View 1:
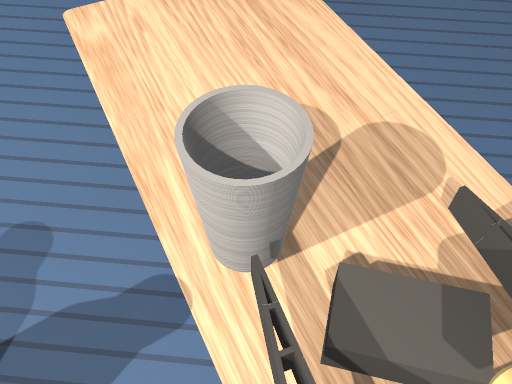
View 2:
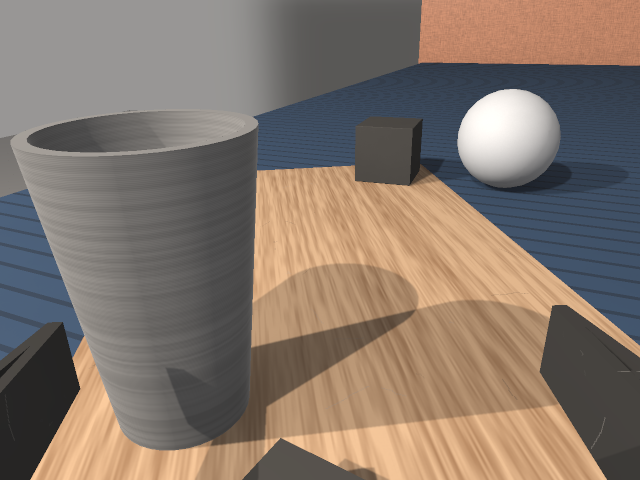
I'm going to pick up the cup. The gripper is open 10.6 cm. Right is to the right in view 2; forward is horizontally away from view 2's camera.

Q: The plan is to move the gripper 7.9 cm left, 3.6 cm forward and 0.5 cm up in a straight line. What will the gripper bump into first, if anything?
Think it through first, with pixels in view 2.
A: Path of the gripper's tip: (311, 347) to (37, 261)
Height above the table: 5.1 cm to 5.6 cm
After 7.8 cm, a finger hits the cup at (247, 233).
Answer: The cup
